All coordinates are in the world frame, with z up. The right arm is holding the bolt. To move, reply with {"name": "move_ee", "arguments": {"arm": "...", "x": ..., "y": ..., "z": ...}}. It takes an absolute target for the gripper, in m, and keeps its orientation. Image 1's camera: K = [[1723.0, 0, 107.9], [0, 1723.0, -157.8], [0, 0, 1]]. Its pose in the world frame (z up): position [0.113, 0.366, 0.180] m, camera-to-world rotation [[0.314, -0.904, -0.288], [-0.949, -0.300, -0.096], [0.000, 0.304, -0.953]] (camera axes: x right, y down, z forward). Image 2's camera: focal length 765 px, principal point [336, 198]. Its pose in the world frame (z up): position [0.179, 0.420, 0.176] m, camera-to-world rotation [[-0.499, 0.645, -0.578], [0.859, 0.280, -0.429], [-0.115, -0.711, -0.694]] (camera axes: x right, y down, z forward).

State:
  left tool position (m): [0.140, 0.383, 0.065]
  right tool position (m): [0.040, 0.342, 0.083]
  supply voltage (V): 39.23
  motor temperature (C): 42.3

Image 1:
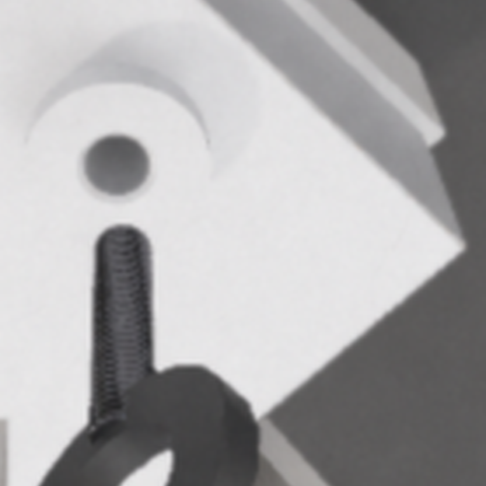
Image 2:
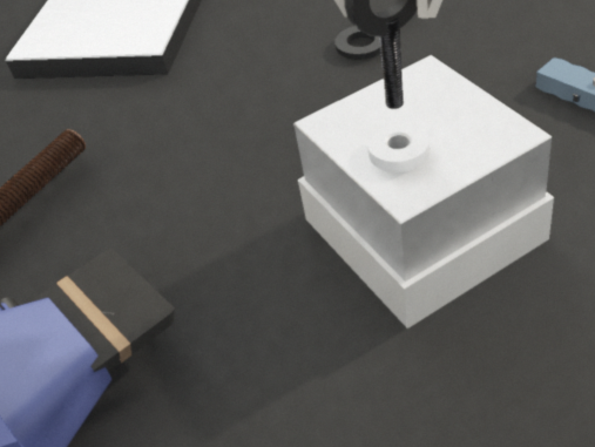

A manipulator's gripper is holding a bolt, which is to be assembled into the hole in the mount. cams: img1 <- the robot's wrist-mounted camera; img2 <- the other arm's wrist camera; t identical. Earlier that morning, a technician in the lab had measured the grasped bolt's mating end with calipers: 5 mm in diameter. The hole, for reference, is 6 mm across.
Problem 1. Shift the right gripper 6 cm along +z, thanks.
{"name": "move_ee", "arguments": {"arm": "right", "x": 0.040, "y": 0.342, "z": 0.143}}
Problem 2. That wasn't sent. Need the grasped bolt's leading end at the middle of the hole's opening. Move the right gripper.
{"name": "move_ee", "arguments": {"arm": "right", "x": 0.041, "y": 0.343, "z": 0.072}}
